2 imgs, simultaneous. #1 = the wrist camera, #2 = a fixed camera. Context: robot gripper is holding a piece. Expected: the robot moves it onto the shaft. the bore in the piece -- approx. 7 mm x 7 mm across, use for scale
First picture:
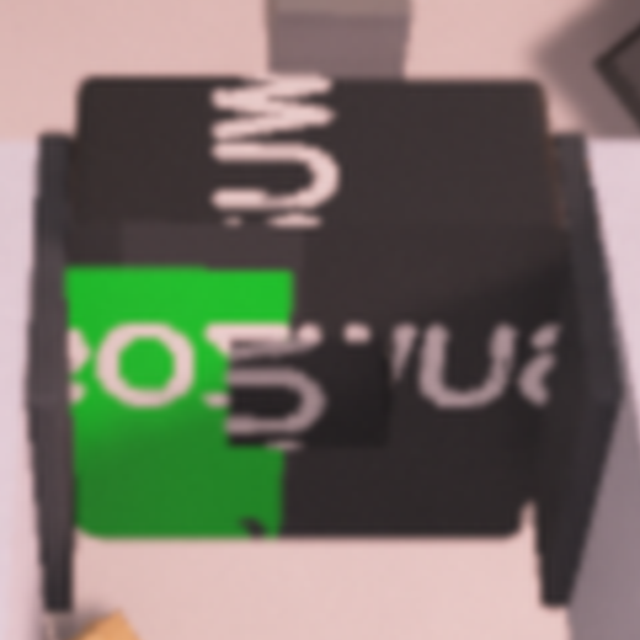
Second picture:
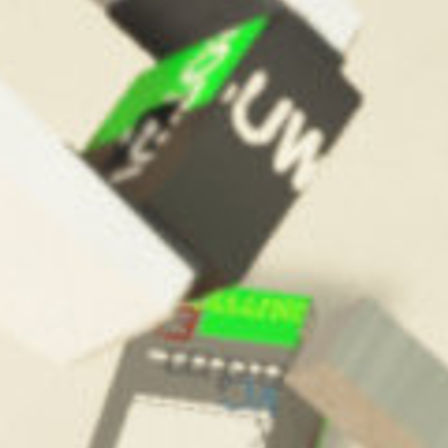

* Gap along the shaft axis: 0.011 m
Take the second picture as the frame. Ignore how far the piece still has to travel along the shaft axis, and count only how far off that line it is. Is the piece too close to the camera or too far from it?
Too far
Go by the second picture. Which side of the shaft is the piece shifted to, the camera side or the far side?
The far side, 1 mm.
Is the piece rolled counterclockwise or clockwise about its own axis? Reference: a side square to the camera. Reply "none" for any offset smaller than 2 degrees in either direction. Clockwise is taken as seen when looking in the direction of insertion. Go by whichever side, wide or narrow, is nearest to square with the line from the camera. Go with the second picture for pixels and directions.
Counterclockwise
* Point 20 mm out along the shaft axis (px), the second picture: [130, 162]
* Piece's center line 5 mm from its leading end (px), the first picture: [307, 321]
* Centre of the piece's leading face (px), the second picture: [228, 218]
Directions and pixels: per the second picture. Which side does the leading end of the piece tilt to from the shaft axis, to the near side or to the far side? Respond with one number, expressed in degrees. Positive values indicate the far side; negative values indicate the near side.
+4.7
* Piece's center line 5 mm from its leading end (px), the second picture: [184, 172]
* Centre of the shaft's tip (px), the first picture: [339, 60]
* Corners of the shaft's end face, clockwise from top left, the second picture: [325, 315], [368, 294], [326, 359], [283, 379]
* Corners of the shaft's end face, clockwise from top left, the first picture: [276, 10], [413, 13], [399, 107], [268, 104]
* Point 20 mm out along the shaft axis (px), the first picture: [360, 395]
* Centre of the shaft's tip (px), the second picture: [325, 336]
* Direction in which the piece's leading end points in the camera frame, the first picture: [0.01, -0.63, 0.78]
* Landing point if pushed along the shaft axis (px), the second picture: [338, 316]
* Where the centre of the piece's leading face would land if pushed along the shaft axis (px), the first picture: [295, 60]
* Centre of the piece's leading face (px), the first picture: [304, 241]
